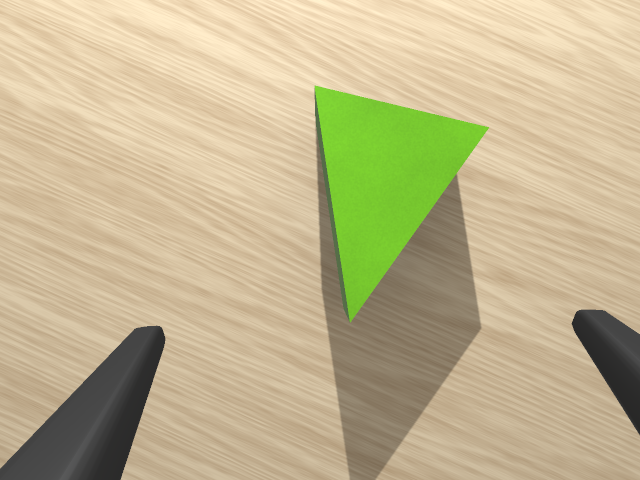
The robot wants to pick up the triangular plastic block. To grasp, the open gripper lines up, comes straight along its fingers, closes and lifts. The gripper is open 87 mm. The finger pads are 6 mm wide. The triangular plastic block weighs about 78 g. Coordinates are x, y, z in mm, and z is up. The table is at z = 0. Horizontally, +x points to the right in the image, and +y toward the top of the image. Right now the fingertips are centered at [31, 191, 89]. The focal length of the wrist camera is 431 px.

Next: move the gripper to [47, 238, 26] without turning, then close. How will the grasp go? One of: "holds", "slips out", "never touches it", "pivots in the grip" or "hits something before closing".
holds

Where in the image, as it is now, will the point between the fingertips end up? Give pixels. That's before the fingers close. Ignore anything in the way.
[393, 169]

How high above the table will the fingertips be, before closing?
26 mm
